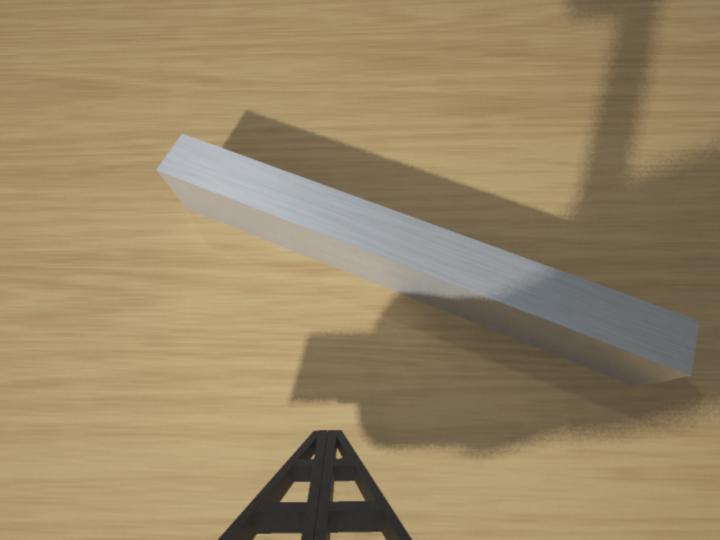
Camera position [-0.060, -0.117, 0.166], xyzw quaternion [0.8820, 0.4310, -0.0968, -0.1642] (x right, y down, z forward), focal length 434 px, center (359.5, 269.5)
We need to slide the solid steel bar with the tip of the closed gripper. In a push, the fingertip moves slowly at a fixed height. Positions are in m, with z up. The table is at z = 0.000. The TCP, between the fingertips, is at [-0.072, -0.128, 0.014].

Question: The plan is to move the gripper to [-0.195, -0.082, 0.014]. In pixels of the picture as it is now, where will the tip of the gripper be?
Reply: [246, 130]

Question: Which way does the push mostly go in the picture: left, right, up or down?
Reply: up

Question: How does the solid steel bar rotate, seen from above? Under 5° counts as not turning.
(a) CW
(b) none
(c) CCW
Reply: a

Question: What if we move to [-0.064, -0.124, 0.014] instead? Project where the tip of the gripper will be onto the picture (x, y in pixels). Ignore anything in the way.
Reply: [351, 449]
